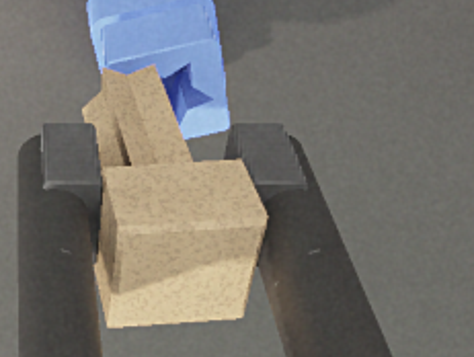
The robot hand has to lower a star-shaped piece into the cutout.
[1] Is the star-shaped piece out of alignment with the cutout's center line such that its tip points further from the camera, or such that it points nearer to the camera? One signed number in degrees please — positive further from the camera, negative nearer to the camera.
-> -2
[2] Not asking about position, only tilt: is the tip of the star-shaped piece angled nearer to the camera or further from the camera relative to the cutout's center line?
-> Nearer
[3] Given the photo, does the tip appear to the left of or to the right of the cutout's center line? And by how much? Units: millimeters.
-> 9.4 mm left
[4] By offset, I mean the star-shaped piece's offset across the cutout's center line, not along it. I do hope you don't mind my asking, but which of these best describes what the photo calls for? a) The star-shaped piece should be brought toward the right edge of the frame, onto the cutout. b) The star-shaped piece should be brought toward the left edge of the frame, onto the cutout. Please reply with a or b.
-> a
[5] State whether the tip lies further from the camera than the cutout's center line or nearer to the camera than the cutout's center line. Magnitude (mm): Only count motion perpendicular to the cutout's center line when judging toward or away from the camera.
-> 4.8 mm nearer
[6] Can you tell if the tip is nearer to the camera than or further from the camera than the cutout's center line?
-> Nearer
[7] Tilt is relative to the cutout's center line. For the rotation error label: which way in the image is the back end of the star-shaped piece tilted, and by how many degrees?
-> Right, 5°
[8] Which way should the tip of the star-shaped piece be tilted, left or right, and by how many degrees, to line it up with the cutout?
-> Right, 5 degrees
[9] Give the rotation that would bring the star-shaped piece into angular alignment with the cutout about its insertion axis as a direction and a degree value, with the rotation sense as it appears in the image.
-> anticlockwise 15 deg
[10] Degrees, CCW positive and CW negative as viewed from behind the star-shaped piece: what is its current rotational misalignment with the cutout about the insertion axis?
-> -15°
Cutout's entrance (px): (169, 97)
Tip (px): (124, 95)
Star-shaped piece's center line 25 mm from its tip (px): (149, 168)
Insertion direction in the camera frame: [0.00, -0.62, 0.79]
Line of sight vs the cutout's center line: 36 deg
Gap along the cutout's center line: 2.1 mm
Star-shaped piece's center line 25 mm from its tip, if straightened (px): (138, 167)
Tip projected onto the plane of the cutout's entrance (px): (123, 90)
